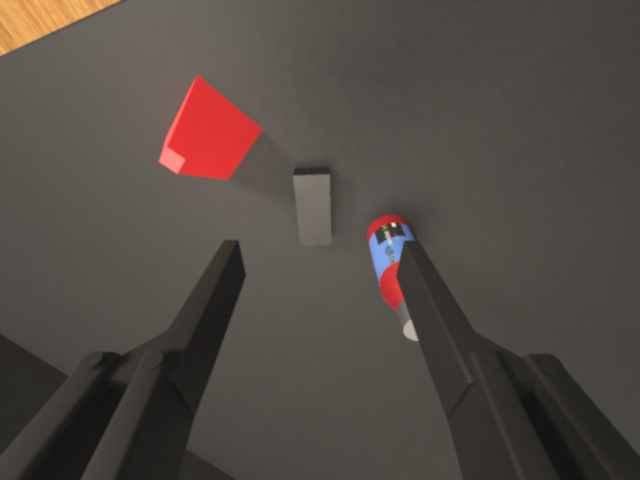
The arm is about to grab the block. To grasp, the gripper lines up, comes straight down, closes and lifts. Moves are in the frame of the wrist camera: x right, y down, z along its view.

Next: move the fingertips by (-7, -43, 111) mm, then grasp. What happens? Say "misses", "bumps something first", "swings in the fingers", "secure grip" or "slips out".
secure grip
